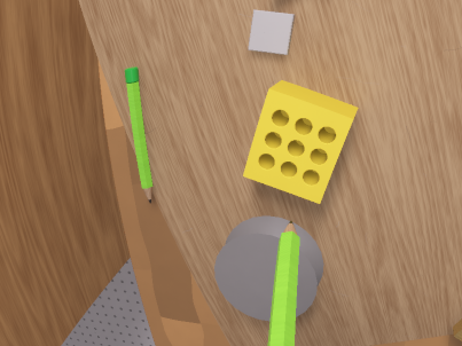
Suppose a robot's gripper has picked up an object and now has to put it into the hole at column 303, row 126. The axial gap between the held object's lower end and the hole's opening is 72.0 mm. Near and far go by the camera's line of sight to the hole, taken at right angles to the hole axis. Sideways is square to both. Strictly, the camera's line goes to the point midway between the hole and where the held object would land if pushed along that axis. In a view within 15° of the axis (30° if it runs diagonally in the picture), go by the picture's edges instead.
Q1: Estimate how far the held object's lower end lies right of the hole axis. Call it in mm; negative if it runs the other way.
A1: +20.8
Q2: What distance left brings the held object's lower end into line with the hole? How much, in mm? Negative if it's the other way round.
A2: +20.8
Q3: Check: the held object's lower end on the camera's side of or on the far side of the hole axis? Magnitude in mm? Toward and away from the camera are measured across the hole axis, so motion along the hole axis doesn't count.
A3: 21.2 mm to the far side
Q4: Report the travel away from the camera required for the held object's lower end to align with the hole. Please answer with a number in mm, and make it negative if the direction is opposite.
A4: -21.2
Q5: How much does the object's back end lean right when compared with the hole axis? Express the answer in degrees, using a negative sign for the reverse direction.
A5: +10.9
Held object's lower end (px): (291, 221)
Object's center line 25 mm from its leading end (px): (288, 252)
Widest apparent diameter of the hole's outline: 17 px
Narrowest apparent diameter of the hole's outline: 16 px
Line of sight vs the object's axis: 34.7°
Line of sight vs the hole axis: 19.4°
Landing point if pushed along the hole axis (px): (315, 169)
